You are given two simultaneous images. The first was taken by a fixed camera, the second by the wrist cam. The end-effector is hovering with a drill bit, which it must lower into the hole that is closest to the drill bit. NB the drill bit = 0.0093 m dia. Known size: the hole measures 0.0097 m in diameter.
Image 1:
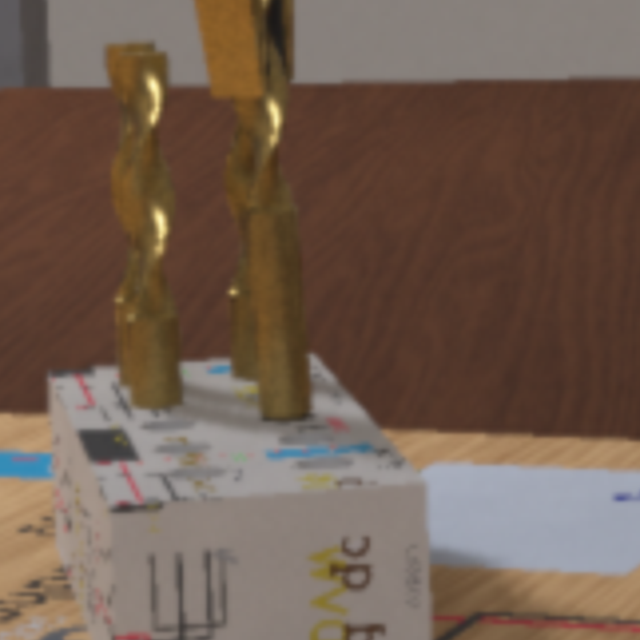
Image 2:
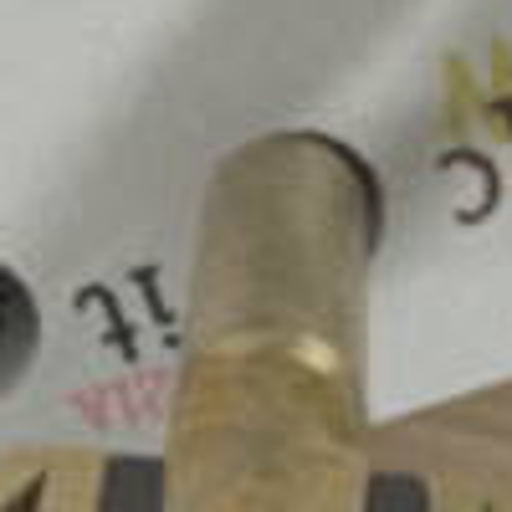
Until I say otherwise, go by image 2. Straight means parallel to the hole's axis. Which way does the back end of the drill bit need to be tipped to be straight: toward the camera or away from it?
The back end needs to be tipped away from the camera.

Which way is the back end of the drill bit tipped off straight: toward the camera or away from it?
The back end is tipped toward the camera.

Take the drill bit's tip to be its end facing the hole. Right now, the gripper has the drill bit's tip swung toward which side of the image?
Right

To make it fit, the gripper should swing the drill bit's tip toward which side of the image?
Left

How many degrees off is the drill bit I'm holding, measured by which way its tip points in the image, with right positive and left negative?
1.6°

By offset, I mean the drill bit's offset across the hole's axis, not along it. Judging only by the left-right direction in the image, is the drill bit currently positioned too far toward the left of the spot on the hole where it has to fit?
Yes

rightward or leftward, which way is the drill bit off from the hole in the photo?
leftward

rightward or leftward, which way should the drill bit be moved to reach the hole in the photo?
rightward
